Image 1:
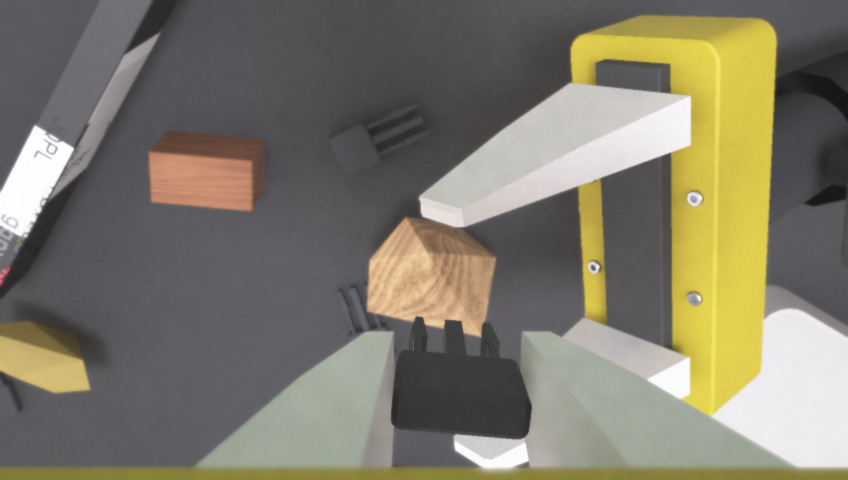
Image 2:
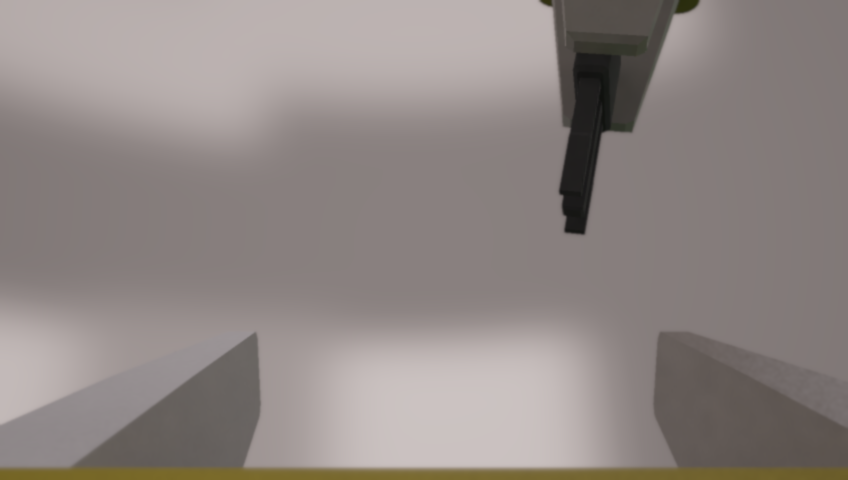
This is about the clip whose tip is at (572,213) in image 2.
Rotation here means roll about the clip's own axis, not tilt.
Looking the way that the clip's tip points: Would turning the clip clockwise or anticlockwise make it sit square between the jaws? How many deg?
Anticlockwise, 5°

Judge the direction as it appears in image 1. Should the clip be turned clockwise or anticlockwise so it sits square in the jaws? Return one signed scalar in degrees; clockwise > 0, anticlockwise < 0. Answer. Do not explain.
-5

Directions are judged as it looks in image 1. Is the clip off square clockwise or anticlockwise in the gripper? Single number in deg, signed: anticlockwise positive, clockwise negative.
-5

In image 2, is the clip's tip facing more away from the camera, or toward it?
Toward
